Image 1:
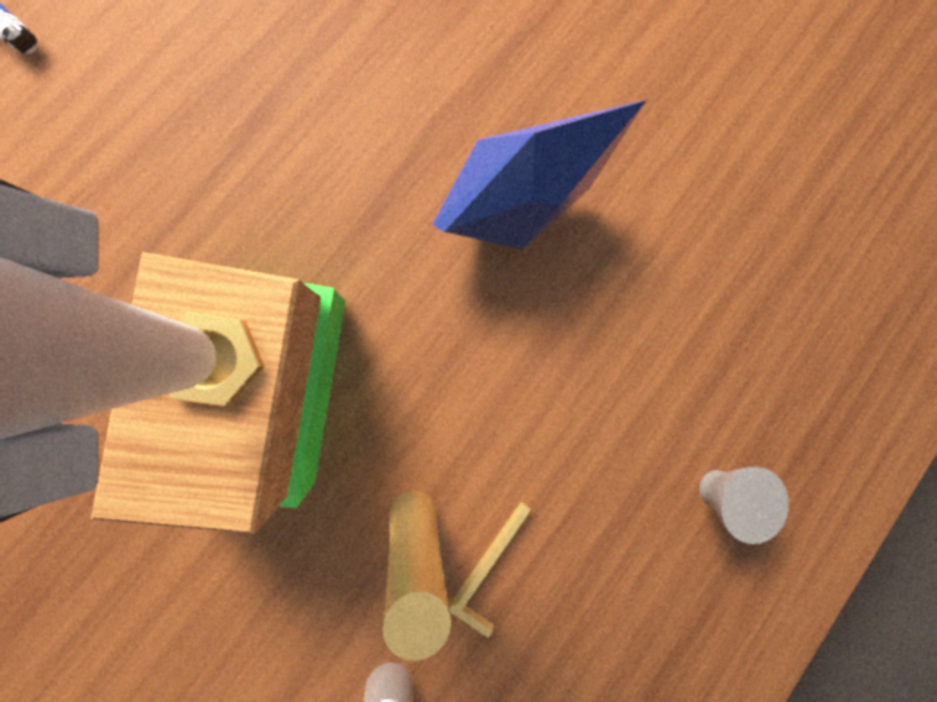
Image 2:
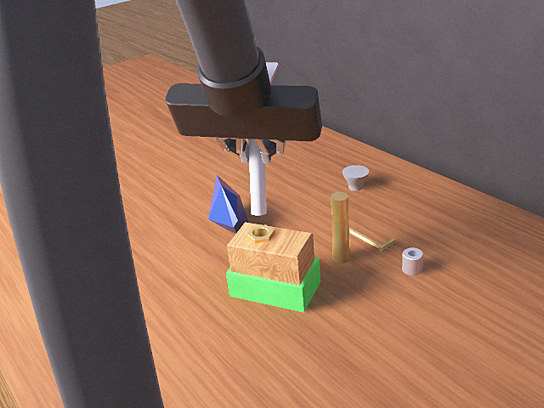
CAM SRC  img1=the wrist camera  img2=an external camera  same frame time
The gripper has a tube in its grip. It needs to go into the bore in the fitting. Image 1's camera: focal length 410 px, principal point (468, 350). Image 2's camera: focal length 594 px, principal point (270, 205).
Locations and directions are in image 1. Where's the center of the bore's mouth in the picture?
(205, 358)
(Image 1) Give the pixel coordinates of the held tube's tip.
(177, 357)
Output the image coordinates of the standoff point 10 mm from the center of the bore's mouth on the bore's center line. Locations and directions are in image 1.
(188, 358)
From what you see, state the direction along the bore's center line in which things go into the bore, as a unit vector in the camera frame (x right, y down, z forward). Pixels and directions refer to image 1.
[-0.15, 0.02, 0.99]
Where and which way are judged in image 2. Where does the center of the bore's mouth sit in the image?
(260, 232)
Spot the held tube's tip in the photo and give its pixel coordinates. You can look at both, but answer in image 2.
(258, 213)
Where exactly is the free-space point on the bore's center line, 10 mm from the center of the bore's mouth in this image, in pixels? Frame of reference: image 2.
(259, 224)
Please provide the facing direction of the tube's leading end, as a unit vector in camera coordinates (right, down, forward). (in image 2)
[0.03, 0.96, 0.29]
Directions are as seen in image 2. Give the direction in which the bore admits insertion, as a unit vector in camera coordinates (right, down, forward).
[0.09, 0.85, 0.52]
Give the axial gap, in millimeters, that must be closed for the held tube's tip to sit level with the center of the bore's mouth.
23.2 mm
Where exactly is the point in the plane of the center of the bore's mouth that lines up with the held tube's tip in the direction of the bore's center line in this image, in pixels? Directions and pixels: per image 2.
(261, 230)
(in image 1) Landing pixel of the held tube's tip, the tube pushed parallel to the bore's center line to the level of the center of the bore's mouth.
(218, 357)
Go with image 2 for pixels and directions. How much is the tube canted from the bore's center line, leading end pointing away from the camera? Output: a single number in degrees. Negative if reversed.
-15
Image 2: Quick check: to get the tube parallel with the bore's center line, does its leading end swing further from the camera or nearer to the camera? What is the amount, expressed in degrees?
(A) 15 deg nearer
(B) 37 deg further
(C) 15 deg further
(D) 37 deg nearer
C
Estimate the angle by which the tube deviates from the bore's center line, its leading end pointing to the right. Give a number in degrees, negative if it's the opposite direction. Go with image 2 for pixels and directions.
-5
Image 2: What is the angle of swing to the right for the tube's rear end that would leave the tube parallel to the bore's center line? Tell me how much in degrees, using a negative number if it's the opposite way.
-5
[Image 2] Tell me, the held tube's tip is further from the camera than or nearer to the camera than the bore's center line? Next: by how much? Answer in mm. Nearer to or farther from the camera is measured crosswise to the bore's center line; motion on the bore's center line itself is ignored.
further, 3.8 mm
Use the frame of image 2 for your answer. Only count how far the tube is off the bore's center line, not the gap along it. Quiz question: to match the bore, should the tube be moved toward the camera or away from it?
Toward it
